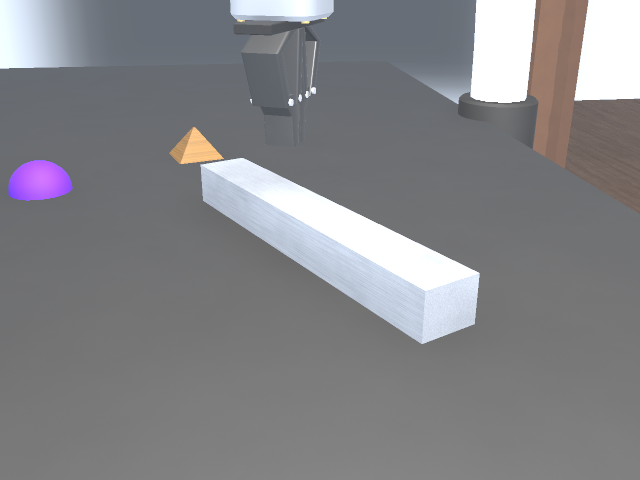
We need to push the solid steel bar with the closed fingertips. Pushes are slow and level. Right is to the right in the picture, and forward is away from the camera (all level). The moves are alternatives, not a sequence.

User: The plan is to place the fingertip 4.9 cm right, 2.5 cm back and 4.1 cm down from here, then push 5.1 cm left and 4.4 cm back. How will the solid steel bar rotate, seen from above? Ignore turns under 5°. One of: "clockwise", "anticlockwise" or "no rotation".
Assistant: anticlockwise

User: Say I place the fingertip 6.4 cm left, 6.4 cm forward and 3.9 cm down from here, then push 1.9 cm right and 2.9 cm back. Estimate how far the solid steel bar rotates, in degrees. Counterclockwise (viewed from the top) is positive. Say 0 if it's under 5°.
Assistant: 0

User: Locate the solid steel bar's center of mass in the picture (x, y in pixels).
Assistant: (311, 229)

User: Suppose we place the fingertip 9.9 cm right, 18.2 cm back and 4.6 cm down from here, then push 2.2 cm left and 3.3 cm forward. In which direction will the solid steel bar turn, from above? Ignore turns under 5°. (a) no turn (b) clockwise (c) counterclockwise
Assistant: a

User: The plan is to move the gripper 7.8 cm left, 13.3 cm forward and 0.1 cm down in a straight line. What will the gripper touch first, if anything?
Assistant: Nothing

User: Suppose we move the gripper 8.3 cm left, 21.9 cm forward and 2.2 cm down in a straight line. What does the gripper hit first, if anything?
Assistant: Nothing

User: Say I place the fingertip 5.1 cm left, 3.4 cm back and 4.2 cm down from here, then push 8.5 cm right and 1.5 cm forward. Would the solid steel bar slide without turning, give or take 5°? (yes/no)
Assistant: no

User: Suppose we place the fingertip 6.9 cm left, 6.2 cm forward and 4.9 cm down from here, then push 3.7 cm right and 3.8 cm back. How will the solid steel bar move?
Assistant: It slides along with almost no turn.

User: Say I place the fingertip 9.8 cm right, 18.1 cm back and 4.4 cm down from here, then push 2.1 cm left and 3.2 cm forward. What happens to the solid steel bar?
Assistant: It slides along with almost no turn.

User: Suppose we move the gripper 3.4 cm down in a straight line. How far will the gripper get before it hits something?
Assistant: About 2.6 cm

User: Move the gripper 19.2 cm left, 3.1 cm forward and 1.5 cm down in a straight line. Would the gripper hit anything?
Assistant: No.

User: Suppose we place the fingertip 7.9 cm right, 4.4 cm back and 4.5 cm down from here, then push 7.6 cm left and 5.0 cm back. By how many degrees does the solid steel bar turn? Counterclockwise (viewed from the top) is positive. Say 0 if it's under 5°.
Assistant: -32

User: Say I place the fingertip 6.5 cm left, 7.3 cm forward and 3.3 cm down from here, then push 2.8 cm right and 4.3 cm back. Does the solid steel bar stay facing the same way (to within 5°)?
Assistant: Yes.

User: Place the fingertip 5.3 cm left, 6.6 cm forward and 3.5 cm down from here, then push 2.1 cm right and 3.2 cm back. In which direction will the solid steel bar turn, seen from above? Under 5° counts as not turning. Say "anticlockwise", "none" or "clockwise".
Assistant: none
